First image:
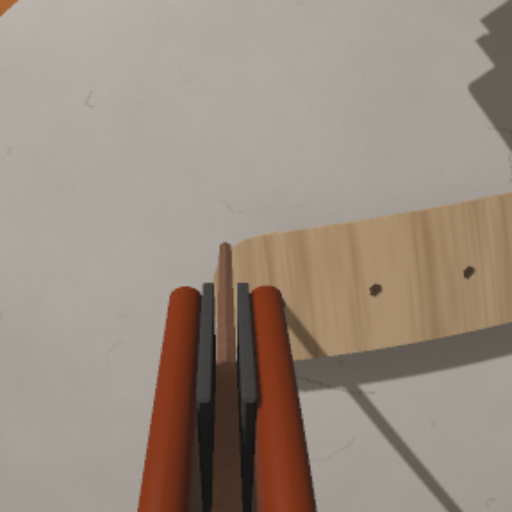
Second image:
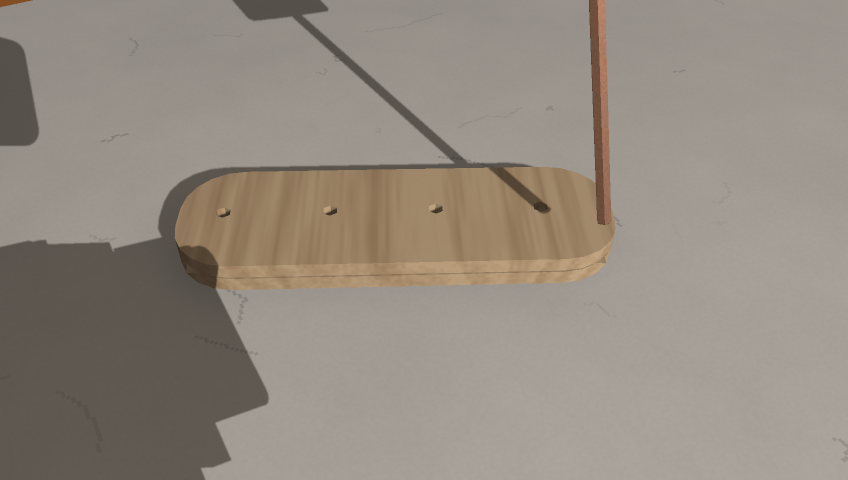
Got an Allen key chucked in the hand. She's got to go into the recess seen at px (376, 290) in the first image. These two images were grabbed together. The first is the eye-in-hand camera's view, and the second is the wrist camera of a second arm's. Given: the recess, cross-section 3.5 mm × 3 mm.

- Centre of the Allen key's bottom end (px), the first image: [225, 247]
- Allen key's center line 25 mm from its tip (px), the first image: [225, 293]
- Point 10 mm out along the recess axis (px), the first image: [381, 298]
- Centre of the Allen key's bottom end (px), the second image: [604, 222]
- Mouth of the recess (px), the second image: [435, 208]
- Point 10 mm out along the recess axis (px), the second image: [436, 172]
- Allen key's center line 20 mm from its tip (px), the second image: [601, 126]
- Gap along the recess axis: 8.8 mm
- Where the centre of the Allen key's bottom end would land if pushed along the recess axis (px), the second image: [597, 254]
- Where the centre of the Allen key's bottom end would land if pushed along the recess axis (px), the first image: [231, 244]
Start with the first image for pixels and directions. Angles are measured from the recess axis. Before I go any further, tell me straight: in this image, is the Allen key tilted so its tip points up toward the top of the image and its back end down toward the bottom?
Yes
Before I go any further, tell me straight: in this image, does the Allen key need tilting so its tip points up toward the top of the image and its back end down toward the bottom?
No
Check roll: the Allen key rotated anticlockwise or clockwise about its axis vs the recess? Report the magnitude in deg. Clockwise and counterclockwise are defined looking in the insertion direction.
Clockwise, 7.7°
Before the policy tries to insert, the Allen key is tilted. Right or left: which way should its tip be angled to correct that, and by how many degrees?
Right, 9.6 degrees
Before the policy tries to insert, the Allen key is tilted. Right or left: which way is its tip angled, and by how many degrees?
Left, 9.6 degrees
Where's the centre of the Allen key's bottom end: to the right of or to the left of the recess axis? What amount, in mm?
Left, 34.1 mm
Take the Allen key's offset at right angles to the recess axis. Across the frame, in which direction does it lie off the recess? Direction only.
left
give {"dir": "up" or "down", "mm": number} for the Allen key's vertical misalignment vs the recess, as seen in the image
{"dir": "up", "mm": 11.3}
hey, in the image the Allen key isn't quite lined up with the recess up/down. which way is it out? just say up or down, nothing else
up
